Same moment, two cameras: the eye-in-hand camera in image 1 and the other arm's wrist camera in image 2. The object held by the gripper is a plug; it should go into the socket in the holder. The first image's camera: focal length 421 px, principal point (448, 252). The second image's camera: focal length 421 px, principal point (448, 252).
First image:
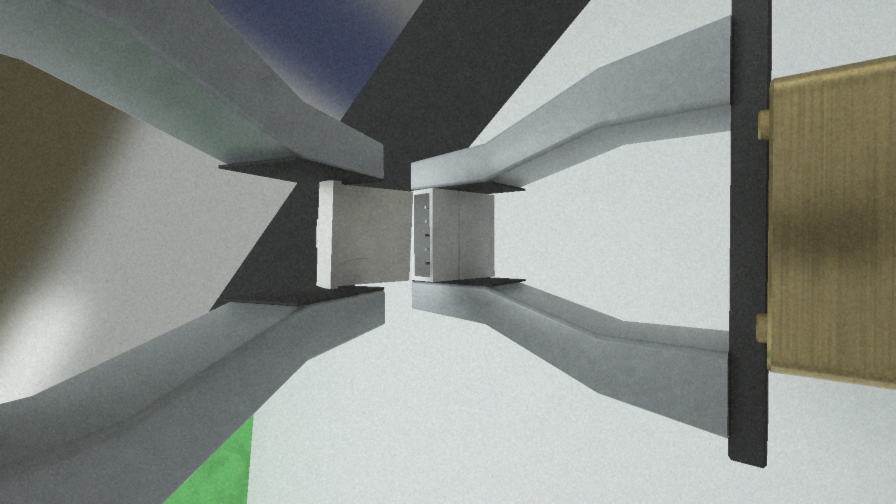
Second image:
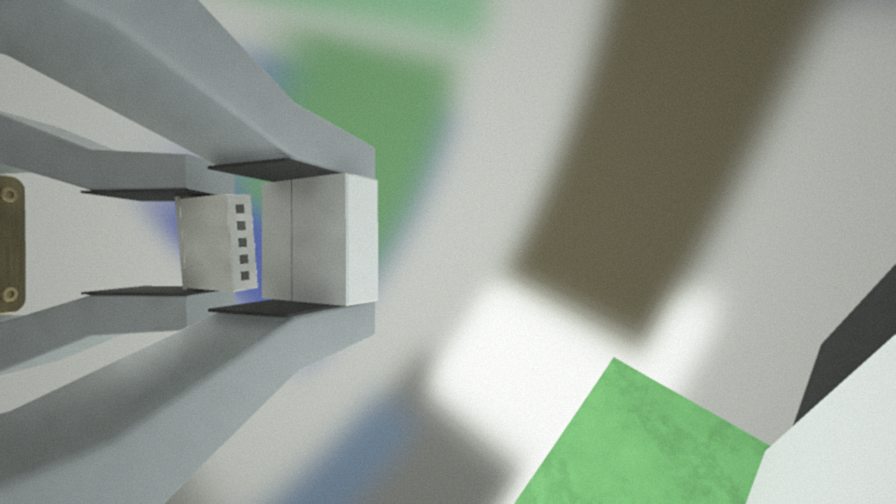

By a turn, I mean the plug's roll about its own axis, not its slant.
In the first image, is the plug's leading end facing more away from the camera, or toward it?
away

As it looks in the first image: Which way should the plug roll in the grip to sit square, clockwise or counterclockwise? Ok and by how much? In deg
5° counterclockwise

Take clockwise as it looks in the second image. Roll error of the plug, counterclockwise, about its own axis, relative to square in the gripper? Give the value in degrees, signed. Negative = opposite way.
5
